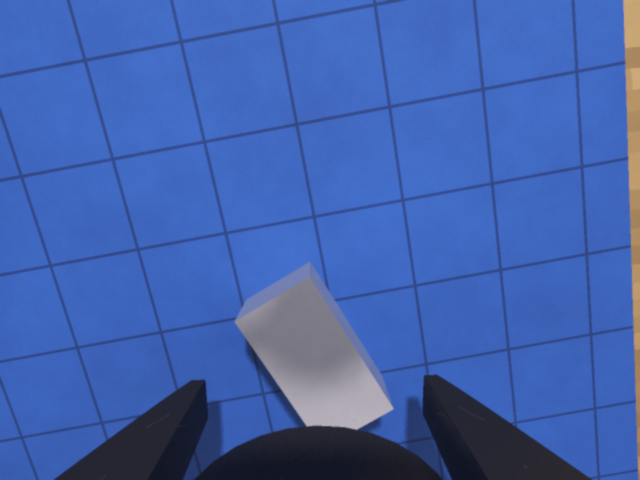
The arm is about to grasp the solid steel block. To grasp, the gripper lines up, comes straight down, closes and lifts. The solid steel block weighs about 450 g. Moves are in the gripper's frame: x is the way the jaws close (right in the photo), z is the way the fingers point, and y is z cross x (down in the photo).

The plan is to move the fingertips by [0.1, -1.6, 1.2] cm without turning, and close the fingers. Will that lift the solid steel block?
Yes

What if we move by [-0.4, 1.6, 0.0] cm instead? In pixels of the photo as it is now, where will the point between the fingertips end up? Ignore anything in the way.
[305, 430]
